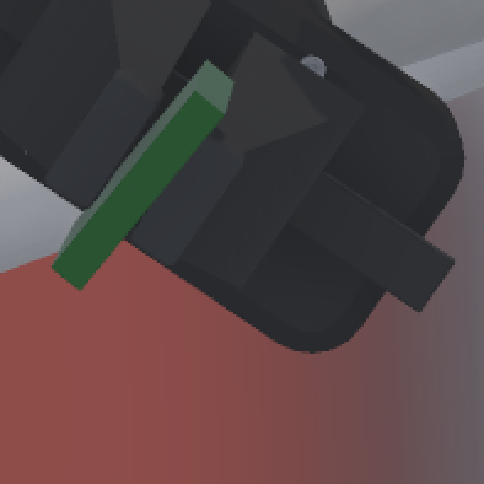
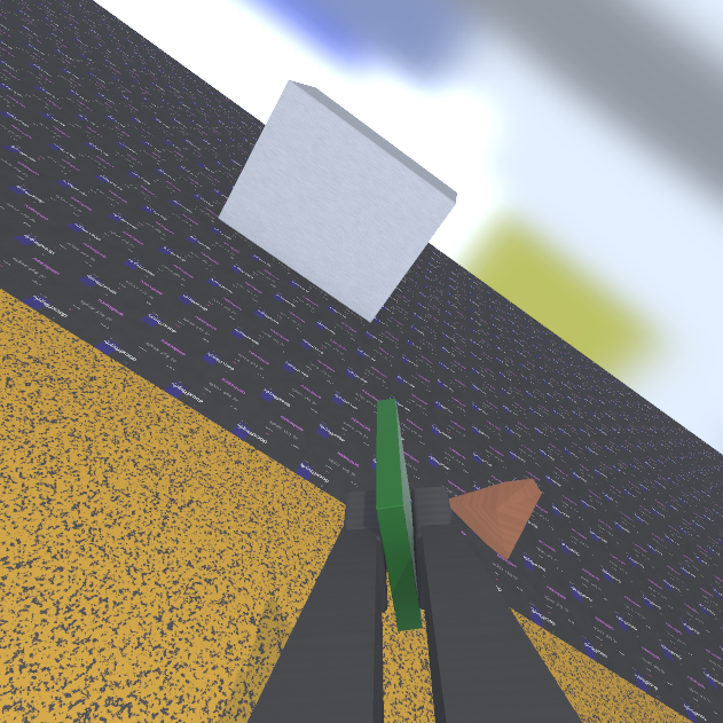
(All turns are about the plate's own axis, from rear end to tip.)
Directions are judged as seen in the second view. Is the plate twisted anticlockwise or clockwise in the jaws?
anticlockwise
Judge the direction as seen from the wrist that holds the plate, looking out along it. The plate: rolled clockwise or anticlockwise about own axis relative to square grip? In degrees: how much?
5.1 degrees anticlockwise
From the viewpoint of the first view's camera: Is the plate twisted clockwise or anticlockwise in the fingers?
clockwise
